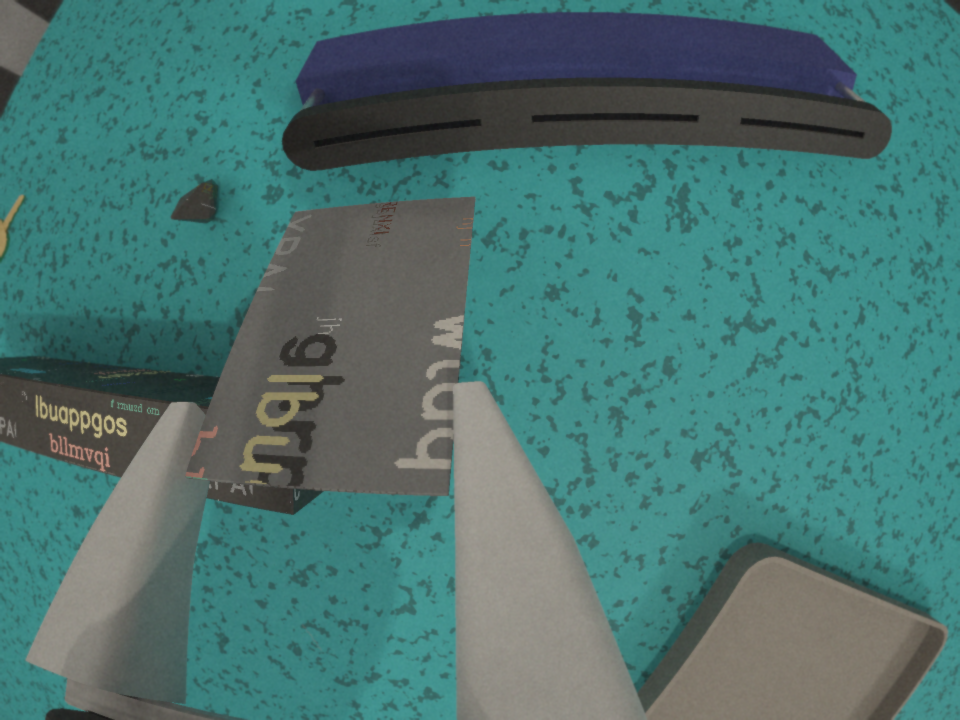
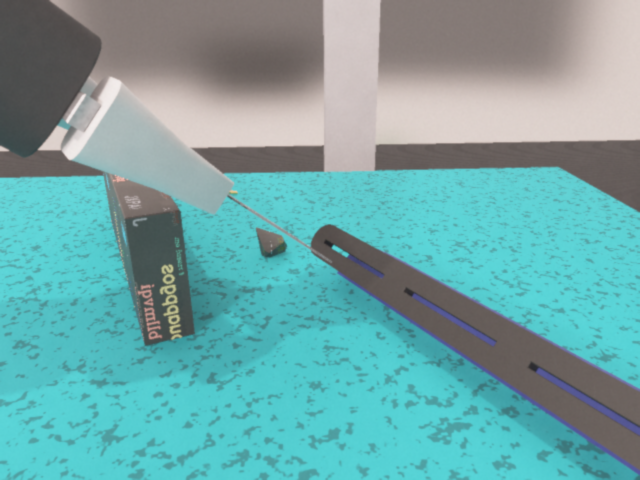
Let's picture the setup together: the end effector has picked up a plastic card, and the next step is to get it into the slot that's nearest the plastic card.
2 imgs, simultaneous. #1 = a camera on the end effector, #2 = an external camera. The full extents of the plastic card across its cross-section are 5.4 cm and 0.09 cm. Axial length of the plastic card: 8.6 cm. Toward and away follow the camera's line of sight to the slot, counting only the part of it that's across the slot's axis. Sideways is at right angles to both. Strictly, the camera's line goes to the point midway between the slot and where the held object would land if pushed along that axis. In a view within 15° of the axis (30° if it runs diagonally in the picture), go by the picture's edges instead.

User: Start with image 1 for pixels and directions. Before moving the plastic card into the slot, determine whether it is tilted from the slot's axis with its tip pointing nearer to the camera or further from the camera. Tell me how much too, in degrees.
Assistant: Nearer, 1°
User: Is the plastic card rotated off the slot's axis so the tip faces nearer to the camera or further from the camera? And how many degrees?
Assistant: Nearer, 1°
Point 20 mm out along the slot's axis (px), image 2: (327, 241)
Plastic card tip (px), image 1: (381, 203)
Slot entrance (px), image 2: (351, 257)
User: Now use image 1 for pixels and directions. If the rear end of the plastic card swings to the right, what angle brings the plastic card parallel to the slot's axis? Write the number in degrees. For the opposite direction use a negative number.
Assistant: 3
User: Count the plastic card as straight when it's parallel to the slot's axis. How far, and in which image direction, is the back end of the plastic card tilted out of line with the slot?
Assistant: 3° to the left
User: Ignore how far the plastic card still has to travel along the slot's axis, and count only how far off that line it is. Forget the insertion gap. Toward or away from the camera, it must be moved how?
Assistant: Toward the camera
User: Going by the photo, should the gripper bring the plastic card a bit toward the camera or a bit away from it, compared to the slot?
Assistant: A bit toward the camera, 7.6 mm.
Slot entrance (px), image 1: (394, 132)
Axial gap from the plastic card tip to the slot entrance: 30.4 mm
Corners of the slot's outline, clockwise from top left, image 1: (313, 141), (480, 119), (480, 126), (315, 147)
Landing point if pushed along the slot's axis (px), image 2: (342, 268)
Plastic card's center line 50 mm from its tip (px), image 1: (340, 336)
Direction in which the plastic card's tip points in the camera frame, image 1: [0.05, -0.79, 0.61]
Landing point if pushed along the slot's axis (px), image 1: (394, 152)
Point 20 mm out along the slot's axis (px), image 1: (386, 162)
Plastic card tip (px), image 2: (305, 244)
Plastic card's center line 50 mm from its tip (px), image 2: (229, 196)
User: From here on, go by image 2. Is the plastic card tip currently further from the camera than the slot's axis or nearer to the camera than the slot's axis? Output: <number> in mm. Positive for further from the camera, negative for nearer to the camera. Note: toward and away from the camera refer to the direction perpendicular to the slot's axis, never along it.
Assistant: 1.5
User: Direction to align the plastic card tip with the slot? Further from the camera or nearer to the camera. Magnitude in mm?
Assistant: Nearer, 1.5 mm
